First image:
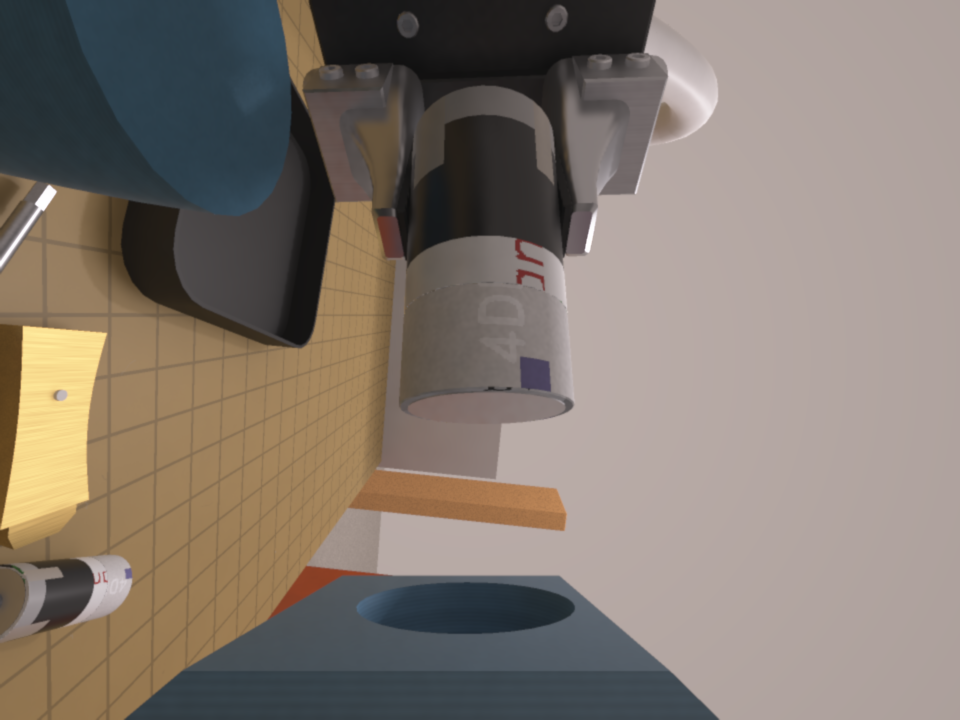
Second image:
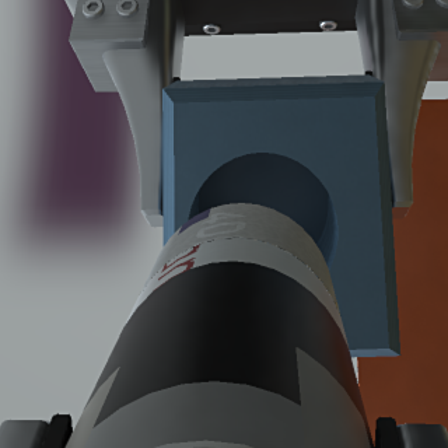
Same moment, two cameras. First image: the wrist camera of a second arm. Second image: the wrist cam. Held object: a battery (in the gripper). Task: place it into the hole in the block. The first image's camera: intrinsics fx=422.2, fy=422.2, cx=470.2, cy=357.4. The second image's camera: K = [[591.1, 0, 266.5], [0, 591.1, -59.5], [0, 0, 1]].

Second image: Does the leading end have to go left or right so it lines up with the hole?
right
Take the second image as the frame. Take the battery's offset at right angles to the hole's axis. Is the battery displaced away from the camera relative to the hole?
Yes
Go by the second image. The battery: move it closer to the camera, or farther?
Closer
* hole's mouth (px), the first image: [466, 601]
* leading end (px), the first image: [486, 411]
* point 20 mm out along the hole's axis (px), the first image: [466, 444]
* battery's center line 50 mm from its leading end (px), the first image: [483, 148]
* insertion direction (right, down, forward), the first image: [0.00, 0.95, -0.32]
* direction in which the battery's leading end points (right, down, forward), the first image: [0.00, 0.95, -0.32]
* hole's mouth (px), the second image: [262, 231]
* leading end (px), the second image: [240, 300]
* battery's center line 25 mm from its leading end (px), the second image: [228, 416]
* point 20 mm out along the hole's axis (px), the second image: [261, 276]
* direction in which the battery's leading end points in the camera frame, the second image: [0.00, 0.15, 0.99]
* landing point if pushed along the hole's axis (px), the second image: [246, 238]
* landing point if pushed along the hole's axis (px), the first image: [488, 600]
